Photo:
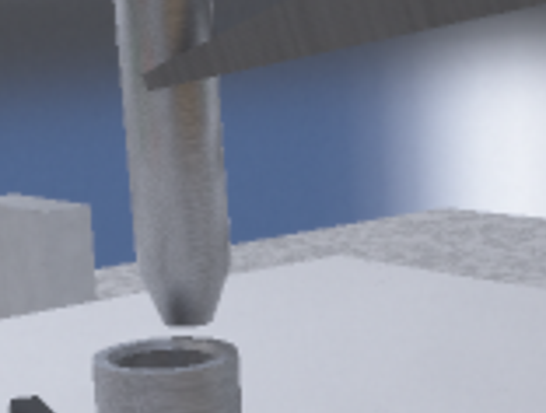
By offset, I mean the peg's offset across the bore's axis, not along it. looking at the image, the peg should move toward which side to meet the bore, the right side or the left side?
the left side

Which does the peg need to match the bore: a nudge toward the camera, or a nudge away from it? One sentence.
It needs a nudge toward the camera.

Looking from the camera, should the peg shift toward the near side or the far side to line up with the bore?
Near side
